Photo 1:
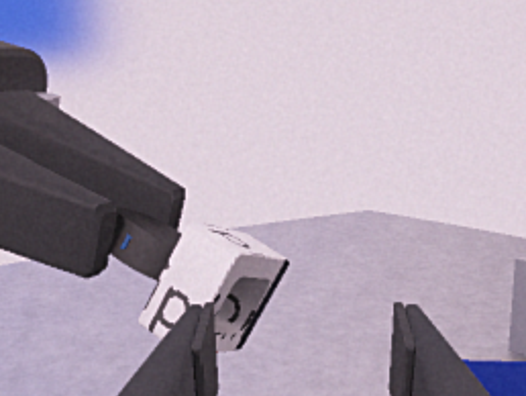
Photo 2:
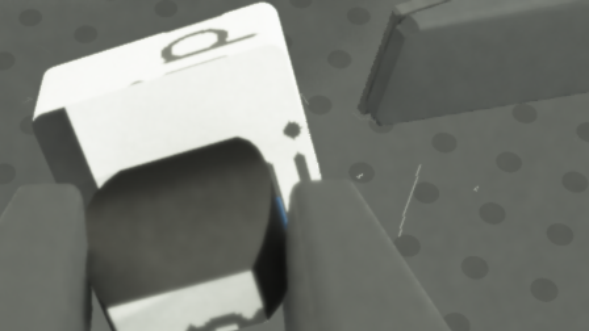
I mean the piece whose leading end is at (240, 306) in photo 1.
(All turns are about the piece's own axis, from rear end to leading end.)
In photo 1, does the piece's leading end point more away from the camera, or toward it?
Toward

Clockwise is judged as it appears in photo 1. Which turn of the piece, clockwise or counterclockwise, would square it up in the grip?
Counterclockwise

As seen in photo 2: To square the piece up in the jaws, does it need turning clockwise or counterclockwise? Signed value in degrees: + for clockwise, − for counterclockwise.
+17
